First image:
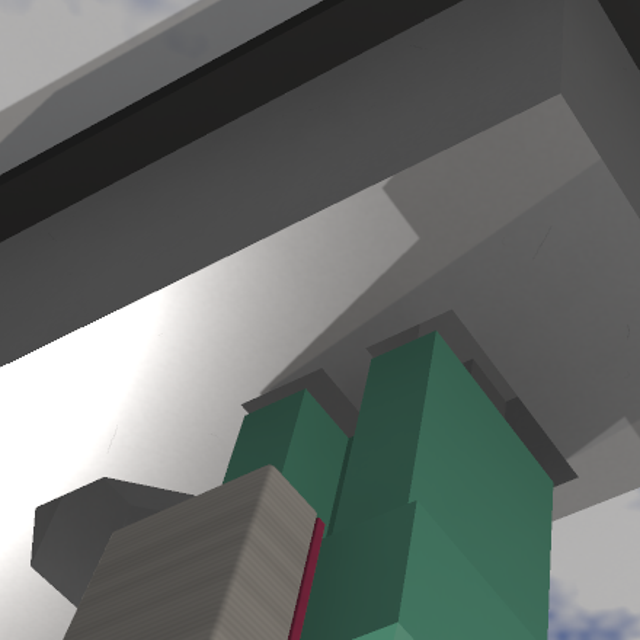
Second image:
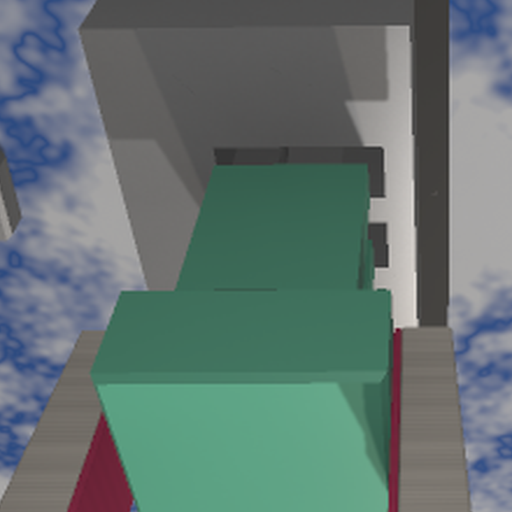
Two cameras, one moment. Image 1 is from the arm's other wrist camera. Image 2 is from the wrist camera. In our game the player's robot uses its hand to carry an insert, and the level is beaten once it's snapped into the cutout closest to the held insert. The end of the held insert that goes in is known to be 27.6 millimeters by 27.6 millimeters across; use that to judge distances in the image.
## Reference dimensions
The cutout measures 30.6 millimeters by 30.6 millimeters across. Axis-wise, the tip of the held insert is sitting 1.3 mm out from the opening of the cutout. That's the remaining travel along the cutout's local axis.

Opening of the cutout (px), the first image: [412, 441]
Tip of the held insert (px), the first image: [402, 443]
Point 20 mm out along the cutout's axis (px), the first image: [393, 563]
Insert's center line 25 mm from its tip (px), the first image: [374, 602]
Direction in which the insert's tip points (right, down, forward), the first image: [0.01, -0.55, 0.84]
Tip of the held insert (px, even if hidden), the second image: [298, 217]
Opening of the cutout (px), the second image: [305, 210]
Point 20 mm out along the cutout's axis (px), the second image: [292, 291]
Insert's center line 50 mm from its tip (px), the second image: [255, 463]
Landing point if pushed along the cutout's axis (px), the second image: [299, 213]
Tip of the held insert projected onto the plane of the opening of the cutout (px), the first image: [403, 436]

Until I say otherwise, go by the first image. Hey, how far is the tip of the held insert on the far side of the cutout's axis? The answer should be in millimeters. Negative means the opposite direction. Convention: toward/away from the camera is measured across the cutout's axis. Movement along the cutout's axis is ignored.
-0.6

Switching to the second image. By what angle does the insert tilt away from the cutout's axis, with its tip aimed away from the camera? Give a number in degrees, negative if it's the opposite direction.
-0.2
